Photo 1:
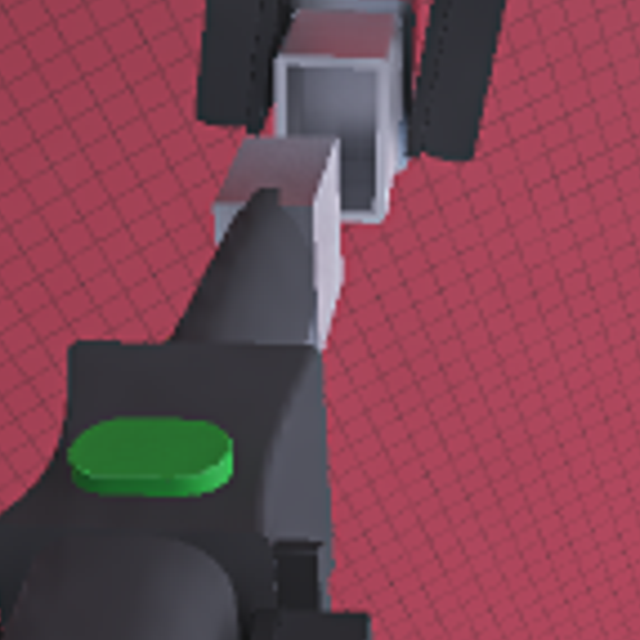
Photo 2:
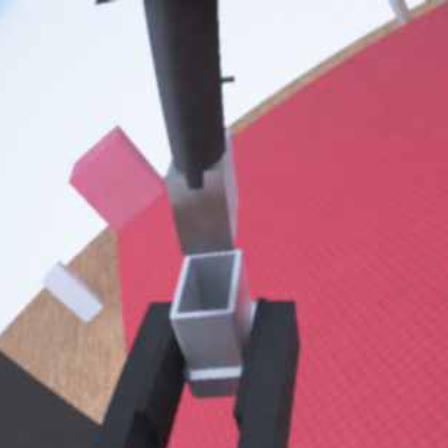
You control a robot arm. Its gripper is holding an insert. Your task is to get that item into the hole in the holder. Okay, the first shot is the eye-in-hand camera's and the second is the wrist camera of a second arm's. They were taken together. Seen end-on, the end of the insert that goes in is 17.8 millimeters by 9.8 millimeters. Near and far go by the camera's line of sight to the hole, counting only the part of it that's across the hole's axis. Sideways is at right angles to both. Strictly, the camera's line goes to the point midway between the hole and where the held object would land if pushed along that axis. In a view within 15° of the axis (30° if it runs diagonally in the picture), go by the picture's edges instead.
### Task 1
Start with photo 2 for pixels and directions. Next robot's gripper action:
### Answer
Twist the insert 3° clockwise, as seen from its tail end. Shift the insert 3 mm left and 3 mm towards the camera. Then guide it straight in.
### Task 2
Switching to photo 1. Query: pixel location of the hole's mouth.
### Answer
[330, 140]
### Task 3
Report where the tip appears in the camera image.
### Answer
[295, 206]
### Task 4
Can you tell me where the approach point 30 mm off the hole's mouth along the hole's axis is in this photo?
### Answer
[294, 269]
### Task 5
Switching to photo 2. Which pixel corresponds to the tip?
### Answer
[212, 229]
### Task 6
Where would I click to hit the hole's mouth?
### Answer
[207, 281]
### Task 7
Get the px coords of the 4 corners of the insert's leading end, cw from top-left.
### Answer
[194, 210], [237, 205], [233, 251], [184, 256]
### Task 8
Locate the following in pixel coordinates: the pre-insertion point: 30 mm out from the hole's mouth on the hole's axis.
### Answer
[176, 146]
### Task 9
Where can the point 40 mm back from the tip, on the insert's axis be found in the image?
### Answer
[184, 25]
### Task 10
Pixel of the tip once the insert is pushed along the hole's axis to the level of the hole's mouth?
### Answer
[221, 270]
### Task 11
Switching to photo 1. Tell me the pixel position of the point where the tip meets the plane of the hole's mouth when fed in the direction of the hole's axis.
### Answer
[308, 166]
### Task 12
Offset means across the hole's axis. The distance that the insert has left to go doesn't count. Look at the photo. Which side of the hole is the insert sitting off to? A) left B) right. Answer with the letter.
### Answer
A
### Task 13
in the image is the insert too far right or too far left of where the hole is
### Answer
too far left
